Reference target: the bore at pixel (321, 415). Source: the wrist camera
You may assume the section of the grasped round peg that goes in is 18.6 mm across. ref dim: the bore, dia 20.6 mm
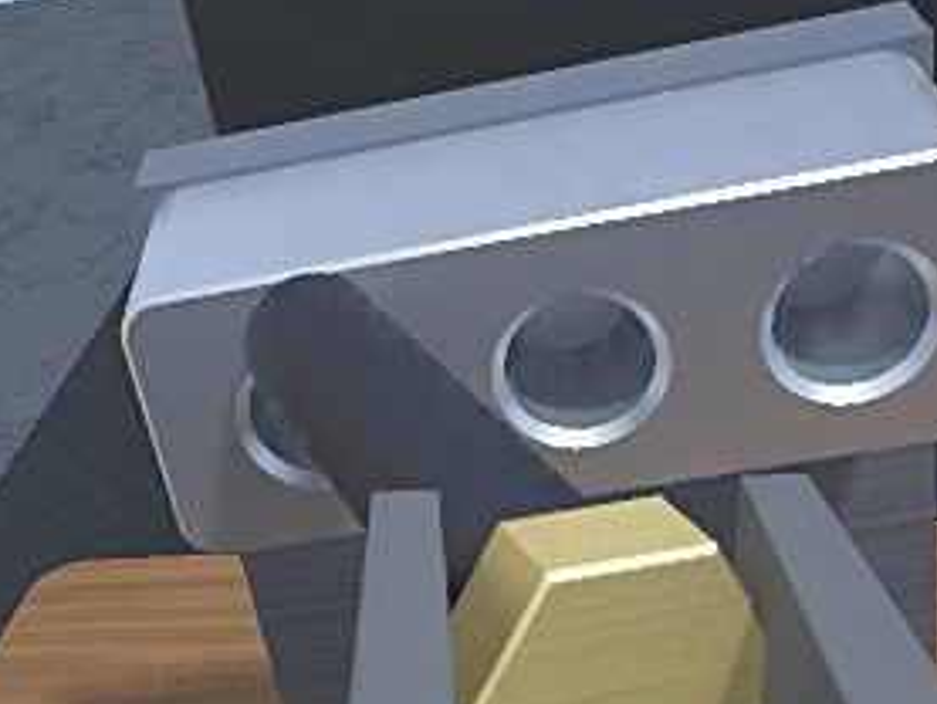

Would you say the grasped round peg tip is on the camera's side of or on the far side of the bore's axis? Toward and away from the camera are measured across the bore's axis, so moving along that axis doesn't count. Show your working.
Tip at (312, 340), bore at (321, 415)
Gap along the axis ≈ 3.2 mm
Pushed straight in, it lands at (313, 329)
Its miss has a component of 84.9 px towards the camera
Scale that way ≈ 6.53 px/mm
Offset = 84.9 / 6.53 = 13.0 mm
So: camera's side
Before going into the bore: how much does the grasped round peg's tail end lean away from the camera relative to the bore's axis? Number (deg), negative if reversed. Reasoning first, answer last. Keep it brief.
Tip at (312, 340)
50 mm back along its center line: (432, 475)
If it were straight, that would be at (295, 550)
The difference has a component of 70.6 px towards the camera
At about 7.87 px/mm, that's 70.6 / 7.87 = 9.0 mm
Its tail end leans asin(9.0 / 50) = 10° that way, so its tip points away from the camera
So: -10
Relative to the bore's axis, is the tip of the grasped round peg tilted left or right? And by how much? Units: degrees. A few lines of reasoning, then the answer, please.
Tip at (312, 340)
50 mm back along its center line: (432, 475)
If it were straight, that would be at (295, 550)
The difference has a component of 130.6 px right
At about 9.32 px/mm, that's 130.6 / 9.32 = 14.0 mm
Its tail end leans asin(14.0 / 50) = 16° that way, so its tip points left
So: 16 degrees left
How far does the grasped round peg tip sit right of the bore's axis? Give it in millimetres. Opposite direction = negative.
-2.0
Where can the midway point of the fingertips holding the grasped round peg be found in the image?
(586, 590)
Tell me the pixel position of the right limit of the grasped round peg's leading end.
(379, 340)
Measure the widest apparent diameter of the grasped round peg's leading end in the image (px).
140
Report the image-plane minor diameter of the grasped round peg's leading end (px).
129
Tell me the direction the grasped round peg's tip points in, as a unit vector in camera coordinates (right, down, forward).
[-0.26, -0.41, 0.87]
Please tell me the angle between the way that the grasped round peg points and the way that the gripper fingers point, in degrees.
17
